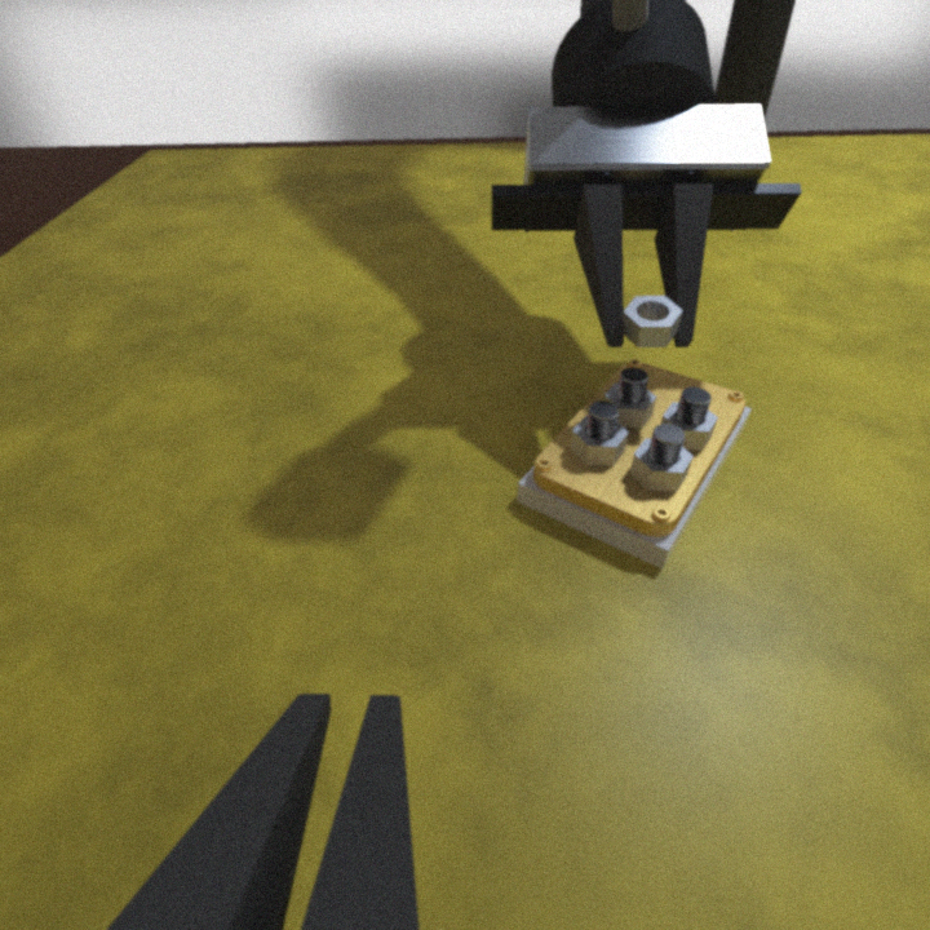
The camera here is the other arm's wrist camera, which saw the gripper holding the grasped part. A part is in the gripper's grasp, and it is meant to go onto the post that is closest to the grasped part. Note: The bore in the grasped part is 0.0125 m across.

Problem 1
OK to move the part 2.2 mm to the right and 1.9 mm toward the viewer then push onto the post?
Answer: Not yet. That move goes the wrong way. Tilt the part's upper end 10 deg away from the viewer, pivoting on its leading end. Shift the part 2.2 mm to the left and 1.9 mm toward the viewer. Then guide it straight on.
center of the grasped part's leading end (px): (648, 332)
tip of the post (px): (634, 374)
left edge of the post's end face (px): (620, 372)
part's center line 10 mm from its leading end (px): (652, 311)
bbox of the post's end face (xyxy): [620, 367, 648, 382]
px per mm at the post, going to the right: 2.5
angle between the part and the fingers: 70 deg
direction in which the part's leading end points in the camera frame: [0.09, 0.63, 0.77]
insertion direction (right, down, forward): [0.02, 0.75, 0.67]
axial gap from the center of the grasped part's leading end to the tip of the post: 19.2 mm
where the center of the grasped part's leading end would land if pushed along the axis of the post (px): (640, 372)
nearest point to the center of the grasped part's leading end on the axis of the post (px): (642, 333)
